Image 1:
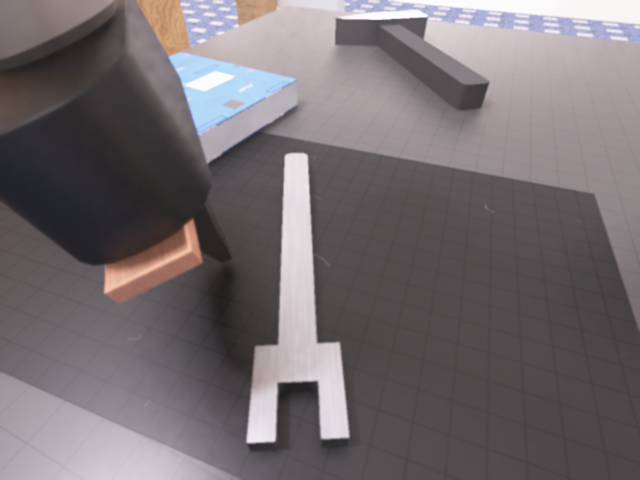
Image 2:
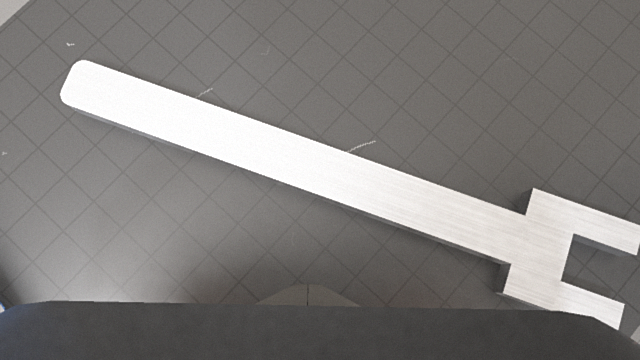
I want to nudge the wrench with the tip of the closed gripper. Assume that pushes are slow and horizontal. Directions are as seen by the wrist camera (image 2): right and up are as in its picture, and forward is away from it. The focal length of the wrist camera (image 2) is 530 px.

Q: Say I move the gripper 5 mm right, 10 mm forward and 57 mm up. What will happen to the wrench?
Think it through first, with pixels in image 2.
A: The push goes from [307, 292] to [324, 101].
In image 2, it goes mostly up.
The center of mass is at [367, 188].
The push's line passes left of the center of mass.
Pushing up, left of the center of mass, turns it clockwise.
Answer: It slides, and turns clockwise by about 20° (seen from above).
